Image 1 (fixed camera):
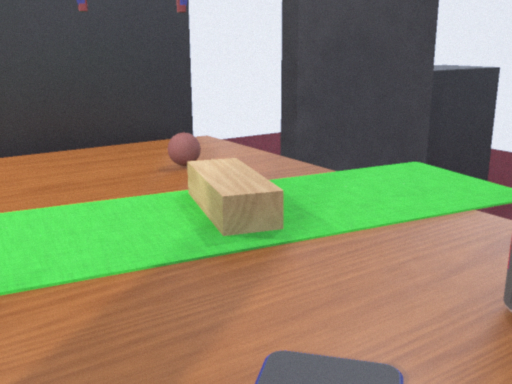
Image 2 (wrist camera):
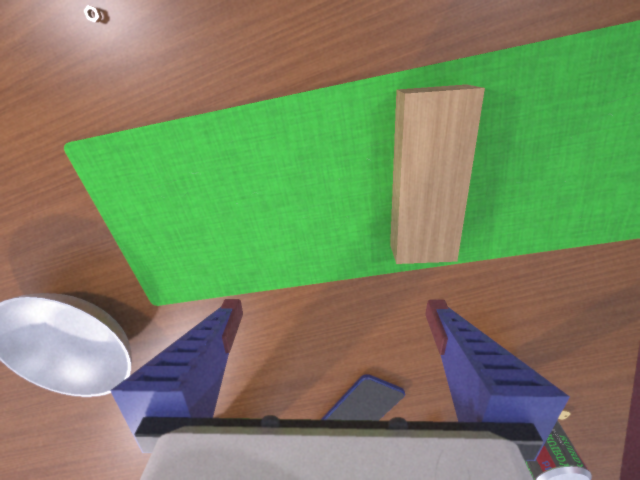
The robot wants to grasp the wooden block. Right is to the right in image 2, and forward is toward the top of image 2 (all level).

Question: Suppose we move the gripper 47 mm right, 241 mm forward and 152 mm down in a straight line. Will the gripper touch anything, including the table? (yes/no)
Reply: no
